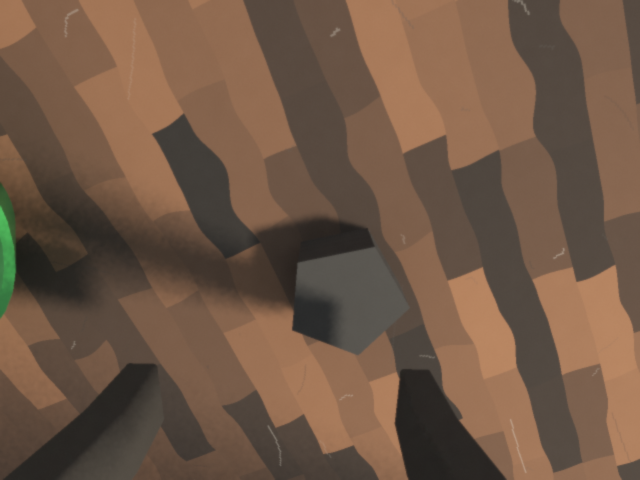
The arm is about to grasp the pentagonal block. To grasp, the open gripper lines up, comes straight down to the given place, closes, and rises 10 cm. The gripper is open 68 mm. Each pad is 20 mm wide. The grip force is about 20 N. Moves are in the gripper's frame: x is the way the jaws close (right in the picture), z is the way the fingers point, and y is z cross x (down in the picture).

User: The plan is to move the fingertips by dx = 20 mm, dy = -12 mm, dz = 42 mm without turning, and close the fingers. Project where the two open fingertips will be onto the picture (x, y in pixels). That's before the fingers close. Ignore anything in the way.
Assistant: (252, 291) and (431, 295)

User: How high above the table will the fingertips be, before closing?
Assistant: 8 mm

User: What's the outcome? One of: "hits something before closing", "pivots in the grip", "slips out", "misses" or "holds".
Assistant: holds
